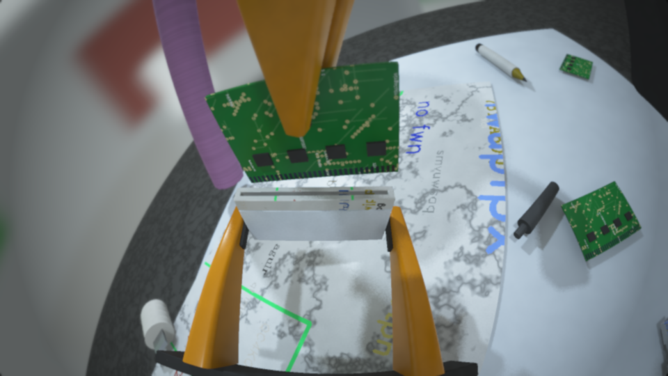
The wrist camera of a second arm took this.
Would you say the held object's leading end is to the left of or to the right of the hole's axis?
Right

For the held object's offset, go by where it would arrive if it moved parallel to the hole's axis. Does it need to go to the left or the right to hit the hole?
left

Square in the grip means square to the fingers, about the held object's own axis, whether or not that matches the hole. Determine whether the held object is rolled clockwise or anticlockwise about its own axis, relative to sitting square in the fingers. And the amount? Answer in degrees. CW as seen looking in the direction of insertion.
16 degrees anticlockwise

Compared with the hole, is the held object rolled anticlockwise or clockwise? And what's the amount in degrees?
4 degrees clockwise

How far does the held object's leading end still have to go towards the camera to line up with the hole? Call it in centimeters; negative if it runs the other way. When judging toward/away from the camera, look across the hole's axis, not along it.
0.39

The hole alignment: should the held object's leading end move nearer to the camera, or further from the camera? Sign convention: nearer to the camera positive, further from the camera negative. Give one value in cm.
0.39

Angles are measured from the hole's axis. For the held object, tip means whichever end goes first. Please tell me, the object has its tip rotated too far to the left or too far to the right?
Too far to the right.

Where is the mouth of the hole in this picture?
(312, 192)

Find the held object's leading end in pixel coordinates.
(320, 176)

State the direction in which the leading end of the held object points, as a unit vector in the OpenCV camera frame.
[0.16, 0.65, 0.75]

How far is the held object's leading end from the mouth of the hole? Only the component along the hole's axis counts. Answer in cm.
0.52 cm

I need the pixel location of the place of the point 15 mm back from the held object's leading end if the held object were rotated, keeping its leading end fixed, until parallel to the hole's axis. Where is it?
(318, 146)

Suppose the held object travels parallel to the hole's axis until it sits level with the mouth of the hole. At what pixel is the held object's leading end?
(320, 185)
